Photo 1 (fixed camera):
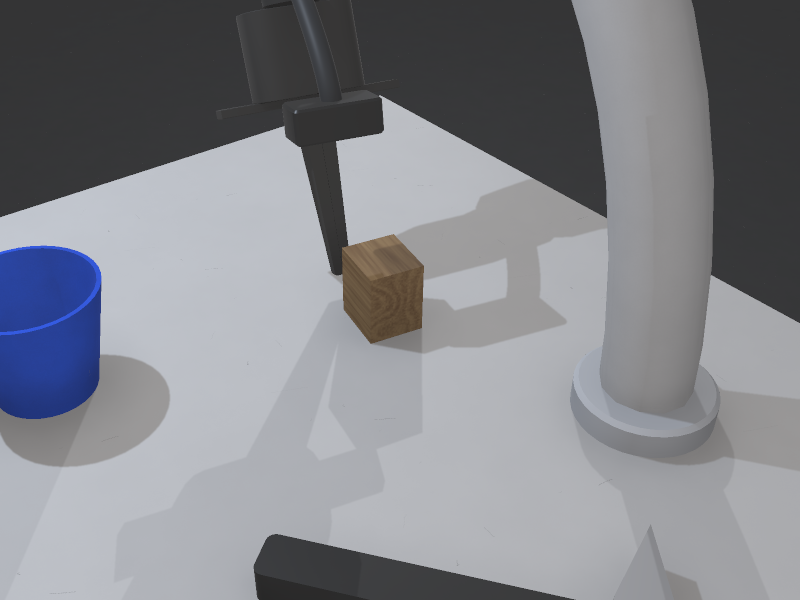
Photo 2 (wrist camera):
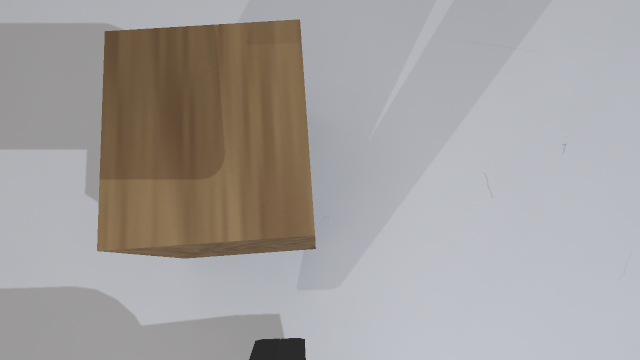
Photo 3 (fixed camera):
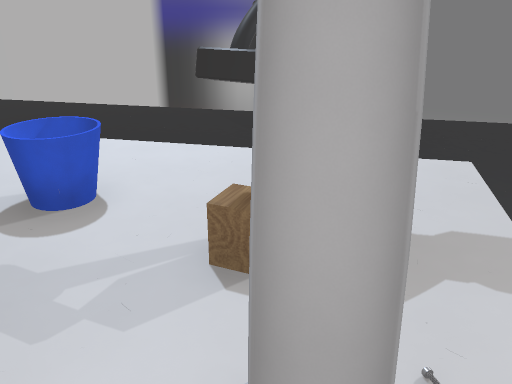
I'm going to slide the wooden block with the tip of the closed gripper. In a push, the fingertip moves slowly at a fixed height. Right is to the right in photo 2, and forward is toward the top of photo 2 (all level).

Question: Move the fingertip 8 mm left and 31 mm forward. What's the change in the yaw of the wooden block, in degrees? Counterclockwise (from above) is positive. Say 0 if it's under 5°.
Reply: 0

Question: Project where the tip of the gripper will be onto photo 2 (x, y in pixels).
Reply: (254, 231)
